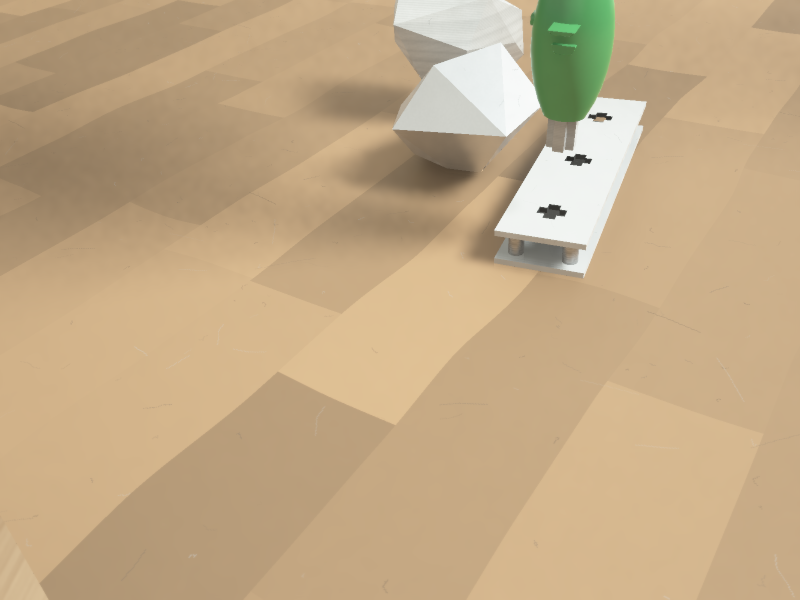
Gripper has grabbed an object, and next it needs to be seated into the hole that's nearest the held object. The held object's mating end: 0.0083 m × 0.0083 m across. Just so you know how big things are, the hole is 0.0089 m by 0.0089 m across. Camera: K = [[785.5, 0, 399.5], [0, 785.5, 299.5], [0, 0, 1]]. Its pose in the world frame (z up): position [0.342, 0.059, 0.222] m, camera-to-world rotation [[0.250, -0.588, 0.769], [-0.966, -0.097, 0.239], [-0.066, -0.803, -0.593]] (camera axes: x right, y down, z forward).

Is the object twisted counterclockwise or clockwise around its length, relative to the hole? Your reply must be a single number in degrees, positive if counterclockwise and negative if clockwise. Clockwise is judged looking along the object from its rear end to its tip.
0
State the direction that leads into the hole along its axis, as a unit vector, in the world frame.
[0.00, 0.00, -1.00]
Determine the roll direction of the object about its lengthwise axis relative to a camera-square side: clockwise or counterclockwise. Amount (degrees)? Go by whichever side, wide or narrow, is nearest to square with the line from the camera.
Clockwise, 11°
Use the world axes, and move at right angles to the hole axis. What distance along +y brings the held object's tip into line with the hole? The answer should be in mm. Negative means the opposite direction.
2
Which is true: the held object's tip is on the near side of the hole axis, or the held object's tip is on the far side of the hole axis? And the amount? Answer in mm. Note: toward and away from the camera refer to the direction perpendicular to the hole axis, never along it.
0 mm
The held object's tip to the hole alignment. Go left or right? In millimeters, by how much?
Left, 1 mm
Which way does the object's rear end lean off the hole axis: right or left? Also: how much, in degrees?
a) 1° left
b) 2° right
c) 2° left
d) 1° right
b
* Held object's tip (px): (560, 146)
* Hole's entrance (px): (551, 211)
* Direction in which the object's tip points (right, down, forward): [0.03, 0.79, 0.61]
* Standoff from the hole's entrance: 23 mm
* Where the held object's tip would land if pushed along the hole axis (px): (556, 212)
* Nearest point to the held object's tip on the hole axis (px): (555, 145)
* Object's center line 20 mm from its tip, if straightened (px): (564, 81)
